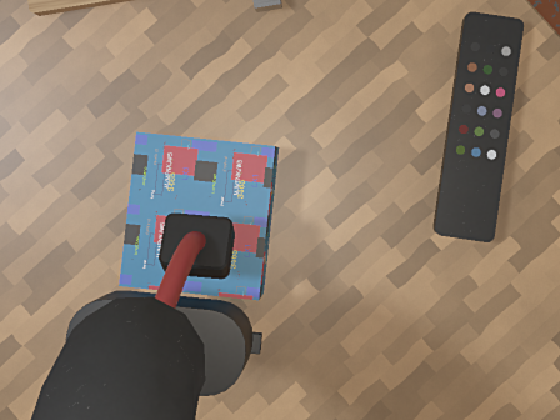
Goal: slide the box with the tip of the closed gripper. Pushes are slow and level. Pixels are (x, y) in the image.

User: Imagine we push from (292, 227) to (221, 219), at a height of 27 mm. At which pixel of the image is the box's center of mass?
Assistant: (201, 214)

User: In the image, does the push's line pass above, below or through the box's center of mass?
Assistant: Through it

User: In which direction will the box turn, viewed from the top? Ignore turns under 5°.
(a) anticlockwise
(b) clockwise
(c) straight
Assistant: c
